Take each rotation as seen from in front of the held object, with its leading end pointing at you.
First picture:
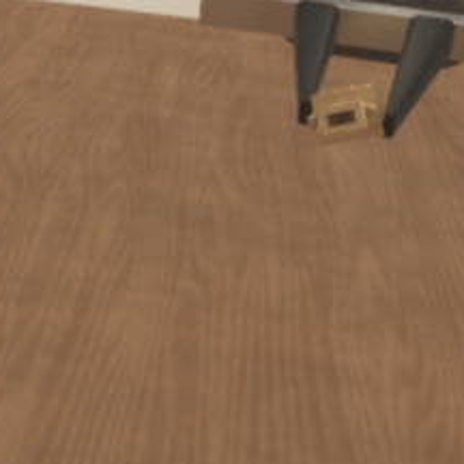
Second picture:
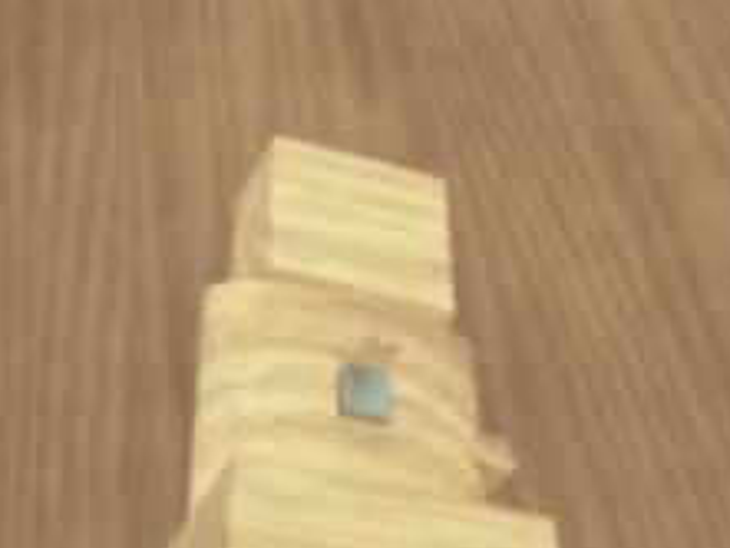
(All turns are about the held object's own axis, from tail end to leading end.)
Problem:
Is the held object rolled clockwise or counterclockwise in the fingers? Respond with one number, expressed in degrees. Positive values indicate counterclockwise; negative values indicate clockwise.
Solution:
20
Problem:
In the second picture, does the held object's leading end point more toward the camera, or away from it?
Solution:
Away
